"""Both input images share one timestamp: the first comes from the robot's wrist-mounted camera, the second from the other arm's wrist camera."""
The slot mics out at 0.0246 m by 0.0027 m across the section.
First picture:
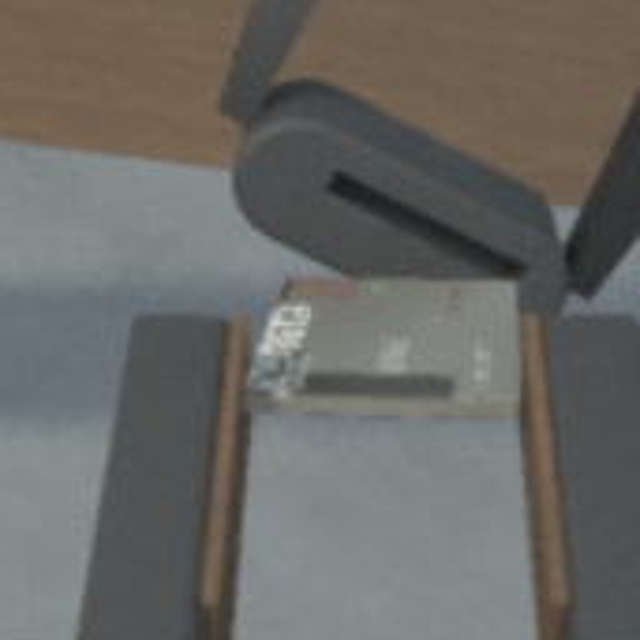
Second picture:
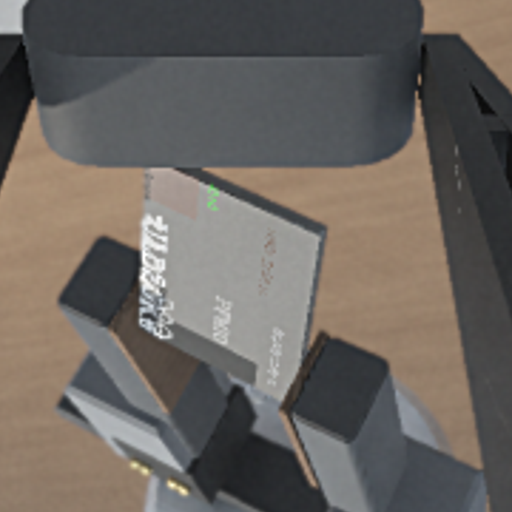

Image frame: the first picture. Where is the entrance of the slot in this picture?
(429, 232)
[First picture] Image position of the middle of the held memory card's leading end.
(401, 288)
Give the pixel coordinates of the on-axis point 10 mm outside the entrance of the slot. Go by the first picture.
(431, 268)
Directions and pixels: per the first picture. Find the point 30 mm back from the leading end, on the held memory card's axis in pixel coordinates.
(382, 398)
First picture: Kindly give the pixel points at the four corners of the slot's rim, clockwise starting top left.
(337, 172), (530, 270), (518, 289), (325, 193)
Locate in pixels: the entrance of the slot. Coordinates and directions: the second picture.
(248, 137)
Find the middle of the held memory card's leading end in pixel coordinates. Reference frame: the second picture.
(234, 189)
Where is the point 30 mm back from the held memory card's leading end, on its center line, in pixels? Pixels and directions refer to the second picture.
(219, 353)
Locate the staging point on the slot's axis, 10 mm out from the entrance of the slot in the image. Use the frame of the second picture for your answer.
(250, 200)
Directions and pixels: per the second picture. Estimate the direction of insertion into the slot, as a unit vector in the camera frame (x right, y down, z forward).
[0.00, -0.76, -0.66]
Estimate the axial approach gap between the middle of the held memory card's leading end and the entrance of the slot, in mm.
11.3 mm
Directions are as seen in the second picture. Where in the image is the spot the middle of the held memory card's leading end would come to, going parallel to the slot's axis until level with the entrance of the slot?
(231, 118)
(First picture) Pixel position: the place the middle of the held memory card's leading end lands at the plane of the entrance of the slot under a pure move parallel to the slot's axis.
(400, 246)
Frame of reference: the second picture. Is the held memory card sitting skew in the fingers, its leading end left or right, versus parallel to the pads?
Right
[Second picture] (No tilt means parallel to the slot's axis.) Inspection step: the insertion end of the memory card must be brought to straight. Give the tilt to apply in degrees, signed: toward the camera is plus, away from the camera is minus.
2.4°
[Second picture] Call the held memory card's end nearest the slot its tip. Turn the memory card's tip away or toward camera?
toward
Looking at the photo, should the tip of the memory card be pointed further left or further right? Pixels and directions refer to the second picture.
It should be pointed further left.
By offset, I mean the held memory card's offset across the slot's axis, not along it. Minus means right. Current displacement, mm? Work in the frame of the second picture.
1.8 mm
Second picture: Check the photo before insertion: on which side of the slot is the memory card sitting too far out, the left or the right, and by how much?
The left, 1.8 mm
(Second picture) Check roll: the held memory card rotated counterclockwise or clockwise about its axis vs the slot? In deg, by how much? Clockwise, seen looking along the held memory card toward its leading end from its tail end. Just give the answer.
Counterclockwise, 28.7°
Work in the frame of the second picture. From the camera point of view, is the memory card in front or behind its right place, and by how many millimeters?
Behind, 3.2 mm
